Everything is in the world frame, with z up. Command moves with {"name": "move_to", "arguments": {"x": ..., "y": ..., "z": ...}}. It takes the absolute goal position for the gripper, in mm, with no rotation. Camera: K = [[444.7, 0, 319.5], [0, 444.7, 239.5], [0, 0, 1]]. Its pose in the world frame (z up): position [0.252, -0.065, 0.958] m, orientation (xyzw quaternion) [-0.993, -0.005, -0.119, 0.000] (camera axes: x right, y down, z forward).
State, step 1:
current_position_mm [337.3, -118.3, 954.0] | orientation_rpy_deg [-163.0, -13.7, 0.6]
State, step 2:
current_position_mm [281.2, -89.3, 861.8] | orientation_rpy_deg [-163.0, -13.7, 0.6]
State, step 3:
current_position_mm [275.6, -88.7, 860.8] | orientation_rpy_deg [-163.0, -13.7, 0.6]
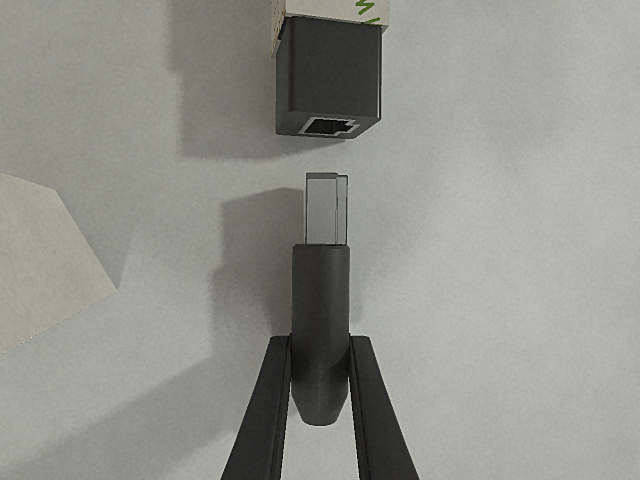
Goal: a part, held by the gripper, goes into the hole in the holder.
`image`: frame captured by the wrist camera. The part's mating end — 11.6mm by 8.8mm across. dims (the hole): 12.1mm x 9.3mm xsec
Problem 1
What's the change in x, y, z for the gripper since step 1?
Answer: [-61.7, 29.6, -93.2]
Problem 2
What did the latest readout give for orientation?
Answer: [-163.0, -13.7, 0.6]
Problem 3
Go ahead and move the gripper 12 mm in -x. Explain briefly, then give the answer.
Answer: Now at [275.6, -88.7, 860.8]
Move by [-12.0, 0.0, 0.0]
x: 275.6 - 12.0 = 263.6
y: -88.7 + 0.0 = -88.7
z: 860.8 + 0.0 = 860.8
Final answer: {"name": "move_to", "arguments": {"x": 263.6, "y": -88.7, "z": 860.8}}
